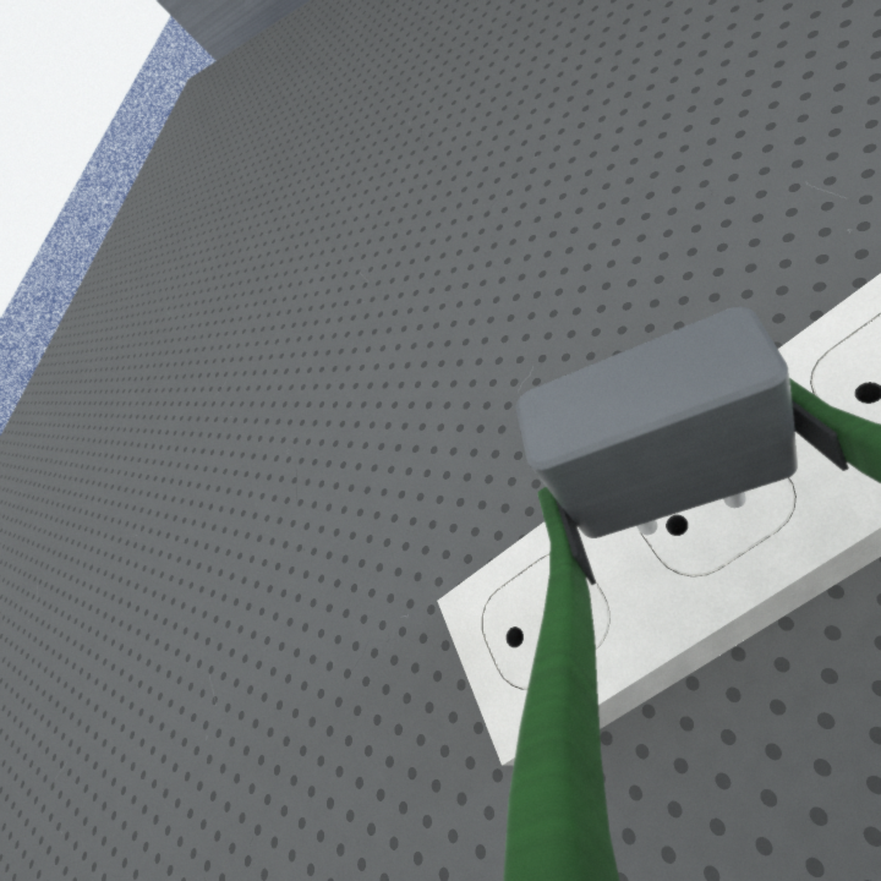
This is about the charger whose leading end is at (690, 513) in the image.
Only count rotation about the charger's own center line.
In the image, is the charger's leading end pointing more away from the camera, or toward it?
away
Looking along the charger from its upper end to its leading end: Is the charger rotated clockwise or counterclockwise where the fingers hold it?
clockwise
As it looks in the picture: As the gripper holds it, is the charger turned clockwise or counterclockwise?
clockwise
